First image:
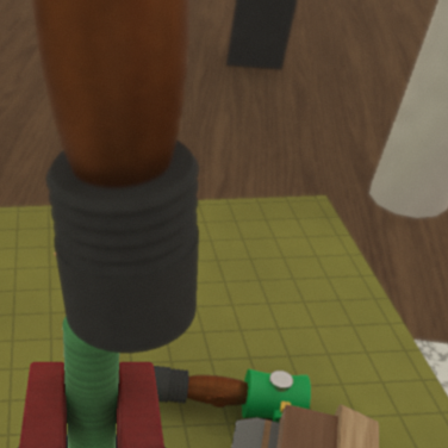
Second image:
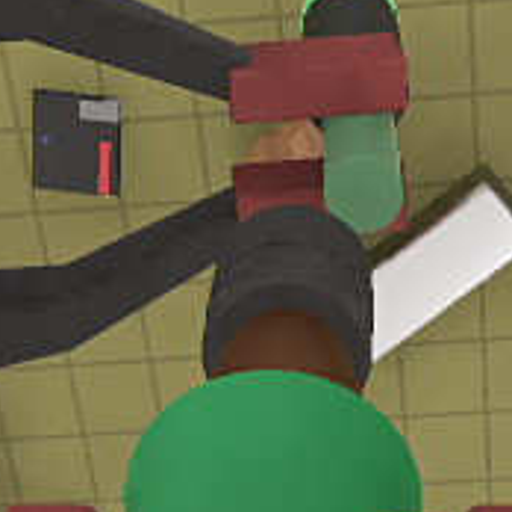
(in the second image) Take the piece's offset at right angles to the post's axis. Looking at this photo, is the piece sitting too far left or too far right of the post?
It's sitting too far left.

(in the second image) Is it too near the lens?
No

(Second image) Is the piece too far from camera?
Yes

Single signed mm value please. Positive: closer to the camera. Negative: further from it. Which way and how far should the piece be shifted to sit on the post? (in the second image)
5.8

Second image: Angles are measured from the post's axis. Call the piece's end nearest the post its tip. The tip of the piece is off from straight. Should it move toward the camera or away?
toward

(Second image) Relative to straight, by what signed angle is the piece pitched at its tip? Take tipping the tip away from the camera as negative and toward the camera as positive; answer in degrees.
-5°

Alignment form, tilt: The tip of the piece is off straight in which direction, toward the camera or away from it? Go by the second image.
The tip is off straight by 5° away from the camera.
